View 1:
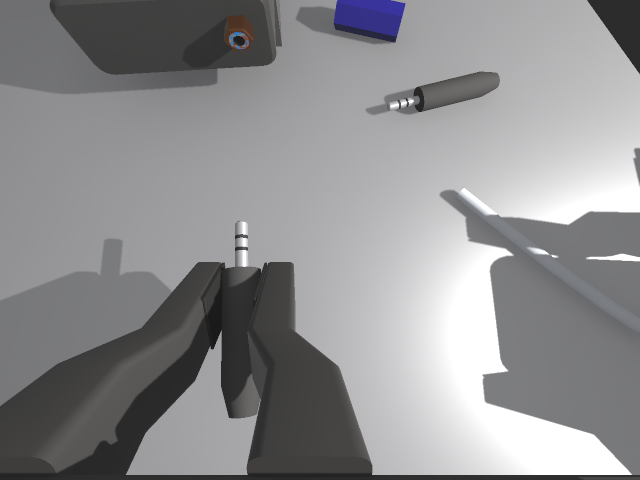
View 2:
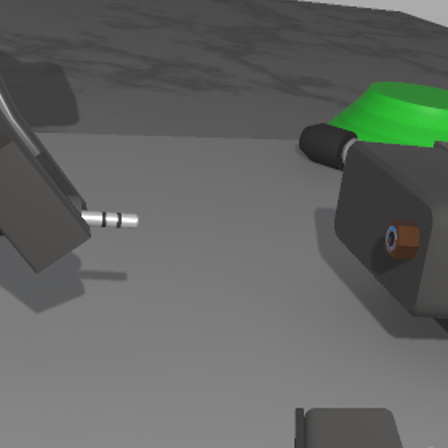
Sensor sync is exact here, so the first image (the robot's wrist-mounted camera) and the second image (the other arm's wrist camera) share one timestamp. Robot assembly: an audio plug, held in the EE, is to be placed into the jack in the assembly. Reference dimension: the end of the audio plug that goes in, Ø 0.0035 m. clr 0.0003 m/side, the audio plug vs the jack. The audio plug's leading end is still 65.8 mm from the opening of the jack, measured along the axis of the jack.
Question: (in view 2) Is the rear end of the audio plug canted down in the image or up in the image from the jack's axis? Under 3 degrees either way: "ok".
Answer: ok
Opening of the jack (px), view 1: (239, 40)
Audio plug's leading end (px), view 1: (241, 222)
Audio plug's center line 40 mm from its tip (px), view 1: (242, 372)
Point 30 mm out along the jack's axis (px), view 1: (239, 115)
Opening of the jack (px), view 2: (391, 238)
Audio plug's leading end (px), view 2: (138, 221)
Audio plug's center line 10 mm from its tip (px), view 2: (95, 218)
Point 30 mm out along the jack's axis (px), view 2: (280, 231)
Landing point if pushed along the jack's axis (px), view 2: (392, 237)
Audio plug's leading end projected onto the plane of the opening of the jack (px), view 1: (239, 39)
